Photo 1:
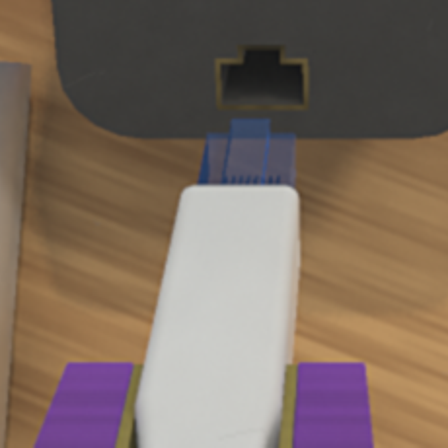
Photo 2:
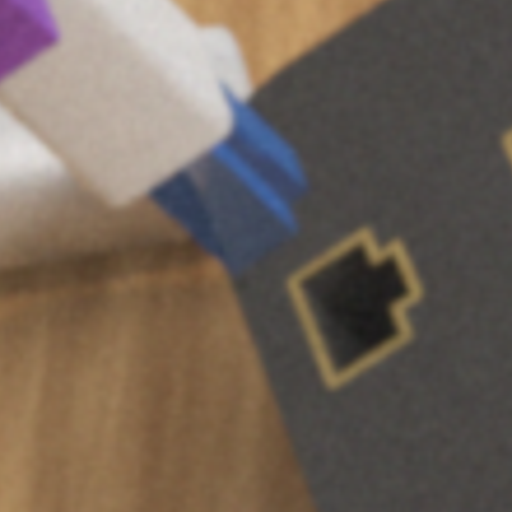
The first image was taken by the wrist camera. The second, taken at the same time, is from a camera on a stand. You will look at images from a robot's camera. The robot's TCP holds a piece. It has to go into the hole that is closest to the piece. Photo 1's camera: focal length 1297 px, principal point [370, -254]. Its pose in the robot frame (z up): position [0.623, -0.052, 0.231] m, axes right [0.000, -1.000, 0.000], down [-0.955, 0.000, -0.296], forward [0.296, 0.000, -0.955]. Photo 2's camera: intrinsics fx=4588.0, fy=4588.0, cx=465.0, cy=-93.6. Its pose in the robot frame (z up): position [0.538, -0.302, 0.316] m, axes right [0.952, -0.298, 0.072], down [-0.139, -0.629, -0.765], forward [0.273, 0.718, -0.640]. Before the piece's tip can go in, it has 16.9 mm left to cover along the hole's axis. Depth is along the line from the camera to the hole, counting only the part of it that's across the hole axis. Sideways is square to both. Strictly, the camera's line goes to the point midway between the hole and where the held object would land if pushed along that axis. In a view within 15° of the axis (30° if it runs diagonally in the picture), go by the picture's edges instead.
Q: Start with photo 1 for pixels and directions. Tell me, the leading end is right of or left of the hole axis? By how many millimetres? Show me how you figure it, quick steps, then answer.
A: Leading end at [252, 153], hole at [262, 84]
Gap along the axis ≈ 16.9 mm
Pushed straight in, it lands at [262, 84]
Its miss has a component of 0.1 px left
Scale that way ≈ 6.85 px/mm
Offset = 0.1 / 6.85 = 0.0 mm
Answer: 0.0 mm

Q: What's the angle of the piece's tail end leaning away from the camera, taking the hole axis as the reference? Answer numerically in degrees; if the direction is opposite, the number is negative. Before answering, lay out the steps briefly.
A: If it were straight, the piece would be seen about 35° from end-on
It's seen about 35° from end-on
Its tail end leans 35 - 35 = 0°
Answer: 0
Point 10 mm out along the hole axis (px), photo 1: [256, 123]
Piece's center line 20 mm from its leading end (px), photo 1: [237, 254]
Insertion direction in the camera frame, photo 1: [0.00, -0.30, 0.95]
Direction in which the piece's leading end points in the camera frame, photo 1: [0.00, -0.30, 0.95]
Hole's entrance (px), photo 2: [349, 308]
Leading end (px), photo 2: [248, 209]
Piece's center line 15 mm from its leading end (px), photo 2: [153, 117]
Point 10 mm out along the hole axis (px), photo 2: [290, 250]
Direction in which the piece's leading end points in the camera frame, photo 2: [0.49, 0.55, 0.68]
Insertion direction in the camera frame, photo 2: [0.48, 0.55, 0.68]
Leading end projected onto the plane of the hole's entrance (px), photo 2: [349, 307]
